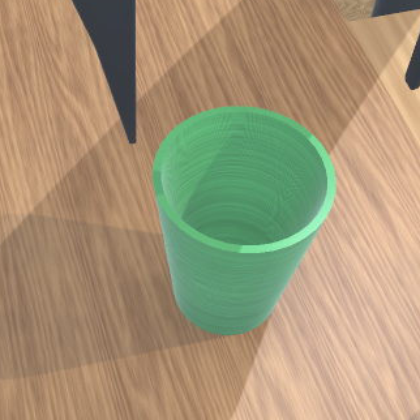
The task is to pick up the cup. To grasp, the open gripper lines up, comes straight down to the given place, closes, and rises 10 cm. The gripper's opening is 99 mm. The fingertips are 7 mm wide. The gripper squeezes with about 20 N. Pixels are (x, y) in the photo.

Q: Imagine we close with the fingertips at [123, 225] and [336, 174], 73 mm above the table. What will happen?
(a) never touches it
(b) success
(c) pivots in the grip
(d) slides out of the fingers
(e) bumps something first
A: b
